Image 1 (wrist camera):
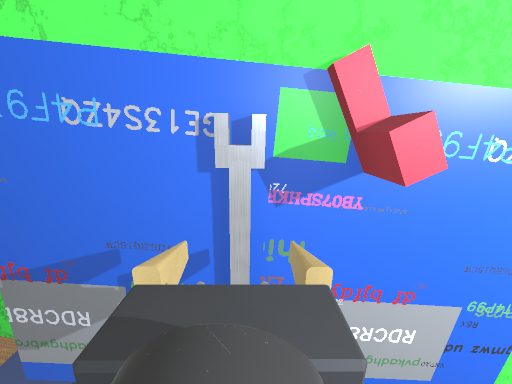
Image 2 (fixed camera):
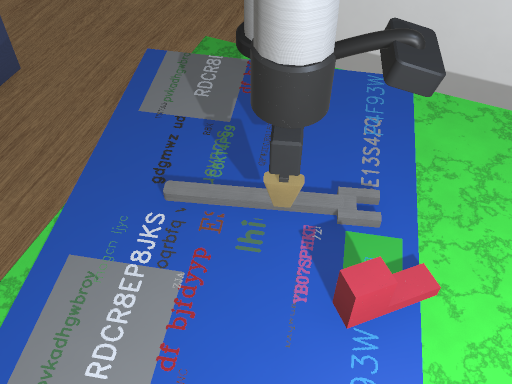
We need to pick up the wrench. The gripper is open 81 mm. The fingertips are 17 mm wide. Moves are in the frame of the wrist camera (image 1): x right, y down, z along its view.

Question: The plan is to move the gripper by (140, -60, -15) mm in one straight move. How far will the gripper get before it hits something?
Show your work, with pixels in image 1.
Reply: Path of the gripper's tip: (239, 250) to (431, 172)
Height above the table: 47 mm to 47 mm
Nothing is in the way.
Answer: All the way

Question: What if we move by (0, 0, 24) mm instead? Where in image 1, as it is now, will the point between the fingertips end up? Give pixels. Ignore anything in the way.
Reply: (241, 242)

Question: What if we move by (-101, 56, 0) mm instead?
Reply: (111, 320)
